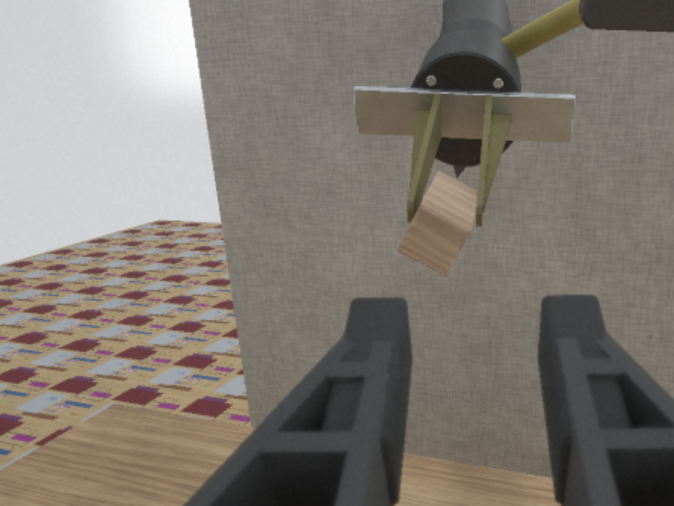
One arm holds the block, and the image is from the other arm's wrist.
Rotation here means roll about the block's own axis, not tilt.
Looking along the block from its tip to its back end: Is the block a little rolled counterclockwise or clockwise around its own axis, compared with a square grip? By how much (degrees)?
25° clockwise

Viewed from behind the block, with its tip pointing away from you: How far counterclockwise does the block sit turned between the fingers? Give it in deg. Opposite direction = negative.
+25

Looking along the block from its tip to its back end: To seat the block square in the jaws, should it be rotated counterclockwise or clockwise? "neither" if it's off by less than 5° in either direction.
counterclockwise

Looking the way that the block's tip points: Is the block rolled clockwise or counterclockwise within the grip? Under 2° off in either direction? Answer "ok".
counterclockwise
